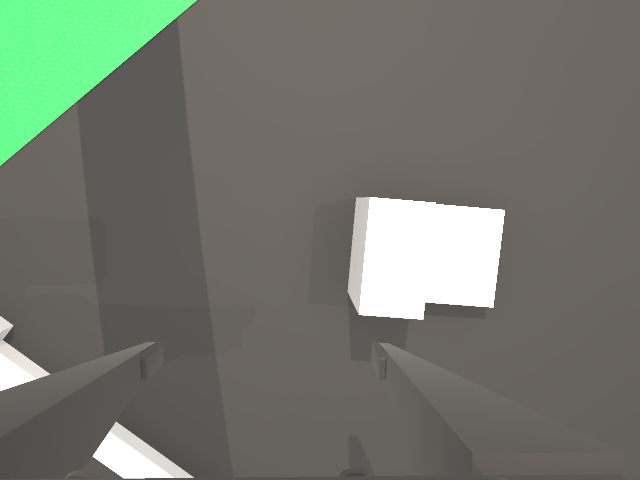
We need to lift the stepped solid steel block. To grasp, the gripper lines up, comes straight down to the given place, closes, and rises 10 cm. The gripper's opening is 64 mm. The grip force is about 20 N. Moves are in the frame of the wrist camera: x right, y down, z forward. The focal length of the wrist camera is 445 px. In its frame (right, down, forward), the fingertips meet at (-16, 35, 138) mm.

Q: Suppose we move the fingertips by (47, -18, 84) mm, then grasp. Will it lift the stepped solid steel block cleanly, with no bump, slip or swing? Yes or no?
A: Yes

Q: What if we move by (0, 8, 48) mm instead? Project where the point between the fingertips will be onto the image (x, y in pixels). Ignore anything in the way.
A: (281, 342)
